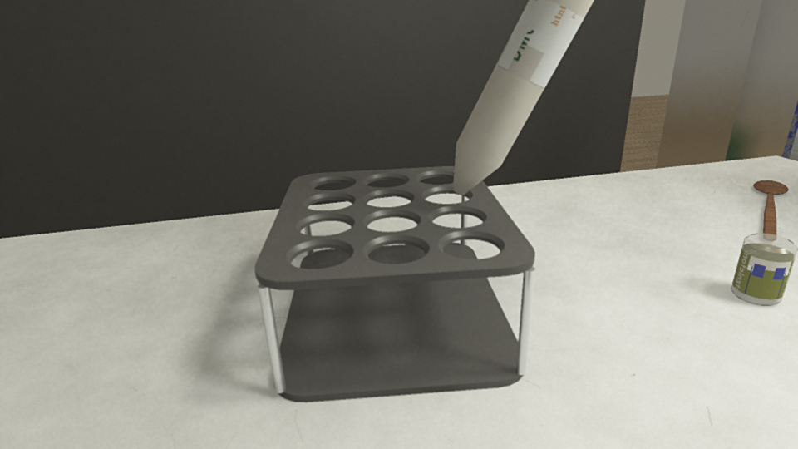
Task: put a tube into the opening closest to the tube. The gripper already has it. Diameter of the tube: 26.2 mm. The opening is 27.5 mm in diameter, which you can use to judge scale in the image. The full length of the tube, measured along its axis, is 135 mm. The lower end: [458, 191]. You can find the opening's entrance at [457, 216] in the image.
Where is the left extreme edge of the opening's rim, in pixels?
[432, 215]
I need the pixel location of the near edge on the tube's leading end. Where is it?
[458, 193]
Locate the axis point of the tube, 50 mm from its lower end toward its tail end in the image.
[503, 108]
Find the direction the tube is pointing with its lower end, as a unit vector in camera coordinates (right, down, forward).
[-0.40, 0.82, 0.41]
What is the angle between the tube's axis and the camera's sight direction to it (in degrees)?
72.3 deg
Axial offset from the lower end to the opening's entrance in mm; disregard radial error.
11.1 mm
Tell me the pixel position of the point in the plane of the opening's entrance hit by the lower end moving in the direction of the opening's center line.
[458, 210]
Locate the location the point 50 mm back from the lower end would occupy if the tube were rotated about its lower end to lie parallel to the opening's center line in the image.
[459, 98]
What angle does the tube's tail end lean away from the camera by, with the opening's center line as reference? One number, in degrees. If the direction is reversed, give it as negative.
-0.6
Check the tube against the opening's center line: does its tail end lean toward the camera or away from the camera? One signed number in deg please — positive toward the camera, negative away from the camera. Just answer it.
0.6
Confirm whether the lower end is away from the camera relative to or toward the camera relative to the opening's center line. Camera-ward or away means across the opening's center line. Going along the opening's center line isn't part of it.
away
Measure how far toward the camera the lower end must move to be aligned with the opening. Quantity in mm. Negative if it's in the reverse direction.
8.4
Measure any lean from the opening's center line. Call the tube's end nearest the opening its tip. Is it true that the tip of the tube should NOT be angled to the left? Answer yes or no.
yes
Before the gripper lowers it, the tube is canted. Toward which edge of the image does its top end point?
Right
